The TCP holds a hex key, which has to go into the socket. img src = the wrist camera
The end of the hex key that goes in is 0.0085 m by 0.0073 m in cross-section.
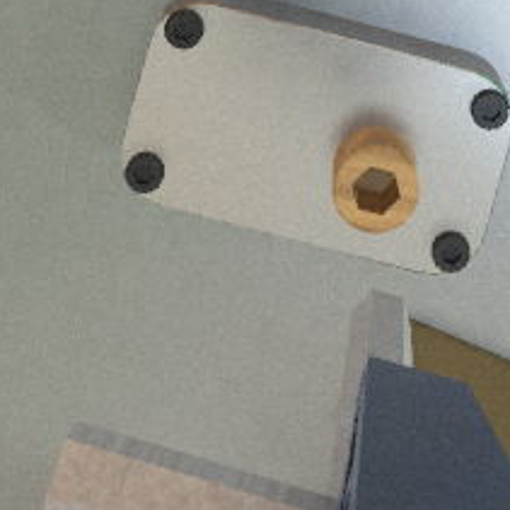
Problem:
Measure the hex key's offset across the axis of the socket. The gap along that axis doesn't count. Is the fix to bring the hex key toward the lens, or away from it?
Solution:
Toward the lens, 1.1 mm.

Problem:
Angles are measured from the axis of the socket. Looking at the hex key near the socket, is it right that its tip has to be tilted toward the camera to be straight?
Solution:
Yes

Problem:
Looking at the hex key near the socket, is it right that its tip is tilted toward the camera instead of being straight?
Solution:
No
